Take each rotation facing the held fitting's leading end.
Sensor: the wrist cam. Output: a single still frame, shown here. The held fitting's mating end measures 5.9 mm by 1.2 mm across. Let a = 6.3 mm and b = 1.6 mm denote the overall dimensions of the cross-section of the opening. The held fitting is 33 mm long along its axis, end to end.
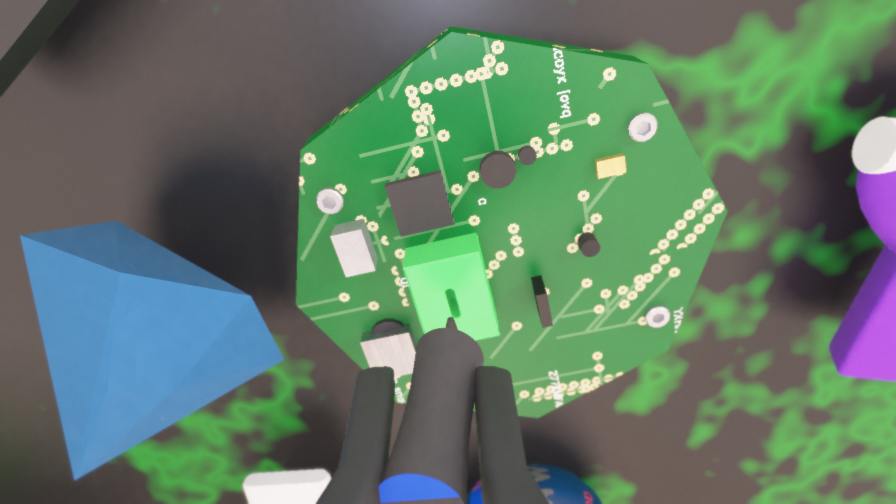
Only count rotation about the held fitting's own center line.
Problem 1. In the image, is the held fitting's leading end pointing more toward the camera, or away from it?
Away
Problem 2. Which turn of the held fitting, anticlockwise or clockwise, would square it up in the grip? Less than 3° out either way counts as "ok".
Anticlockwise
